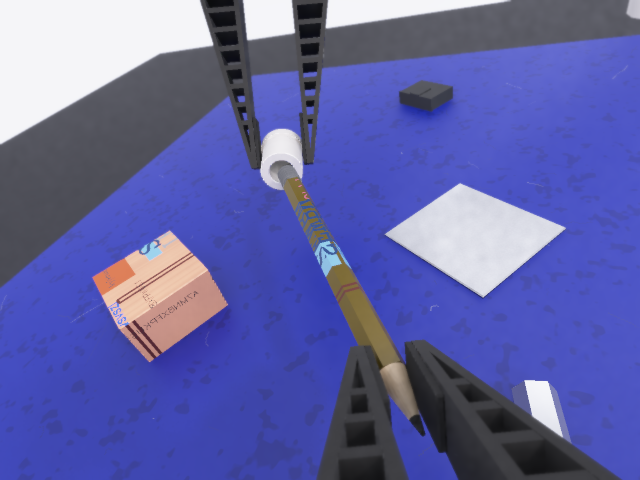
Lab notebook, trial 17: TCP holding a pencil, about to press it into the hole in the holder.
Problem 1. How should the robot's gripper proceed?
Tilt the pencil's rear end 13° to the left and 3° further from the camera, pivoting on its leading end. Shift the pencil 2.5 mm to the left and 4.1 mm further from the camera. Then guide it straight in.
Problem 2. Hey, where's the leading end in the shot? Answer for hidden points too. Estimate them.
(286,173)
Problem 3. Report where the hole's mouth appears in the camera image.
(281,172)
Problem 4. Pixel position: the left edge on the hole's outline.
(269,171)
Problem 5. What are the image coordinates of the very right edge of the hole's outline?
(294,172)
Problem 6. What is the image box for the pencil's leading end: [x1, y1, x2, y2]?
[279, 166, 293, 180]
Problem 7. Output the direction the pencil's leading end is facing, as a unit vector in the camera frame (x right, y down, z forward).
[-0.29, -0.55, 0.78]
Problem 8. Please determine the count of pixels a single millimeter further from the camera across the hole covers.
1.6
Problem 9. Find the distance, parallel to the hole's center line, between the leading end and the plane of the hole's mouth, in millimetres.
8.6 mm
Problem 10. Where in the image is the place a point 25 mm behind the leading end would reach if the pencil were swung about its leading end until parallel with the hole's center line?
(286,198)
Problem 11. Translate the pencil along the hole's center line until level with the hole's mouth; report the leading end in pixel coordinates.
(286,165)
